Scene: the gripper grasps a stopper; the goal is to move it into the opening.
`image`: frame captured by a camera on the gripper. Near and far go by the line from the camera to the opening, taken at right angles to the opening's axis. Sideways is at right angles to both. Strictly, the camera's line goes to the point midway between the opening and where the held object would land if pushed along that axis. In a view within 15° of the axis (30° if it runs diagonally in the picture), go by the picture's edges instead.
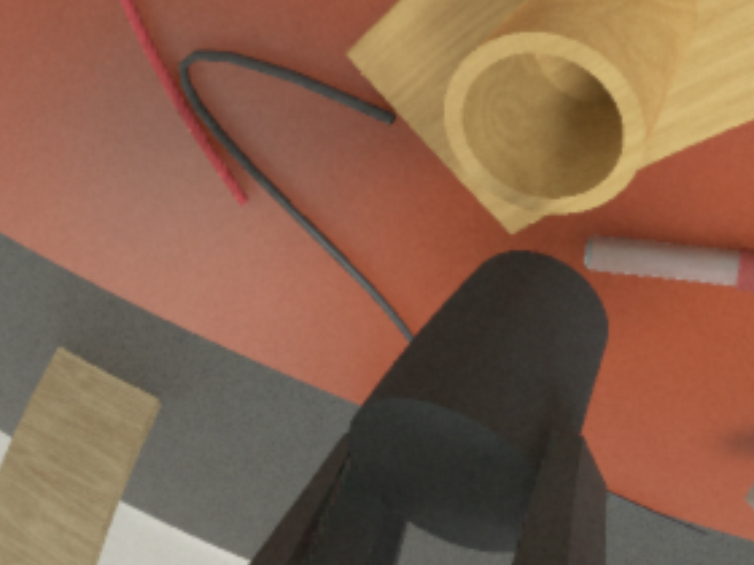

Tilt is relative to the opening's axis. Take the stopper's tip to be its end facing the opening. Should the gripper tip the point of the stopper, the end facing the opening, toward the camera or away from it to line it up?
Toward the camera
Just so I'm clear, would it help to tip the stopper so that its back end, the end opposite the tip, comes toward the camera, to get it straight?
No
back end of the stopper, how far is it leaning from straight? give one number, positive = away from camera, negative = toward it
-8.8°
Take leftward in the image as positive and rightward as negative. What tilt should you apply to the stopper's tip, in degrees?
7.8°
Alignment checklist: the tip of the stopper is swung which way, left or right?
right
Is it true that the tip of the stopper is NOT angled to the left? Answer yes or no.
yes
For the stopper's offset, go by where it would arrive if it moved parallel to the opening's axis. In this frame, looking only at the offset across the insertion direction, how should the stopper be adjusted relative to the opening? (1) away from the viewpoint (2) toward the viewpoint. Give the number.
2
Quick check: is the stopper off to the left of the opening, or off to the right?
It's off to the right.
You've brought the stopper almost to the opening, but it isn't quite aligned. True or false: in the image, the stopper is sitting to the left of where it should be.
False
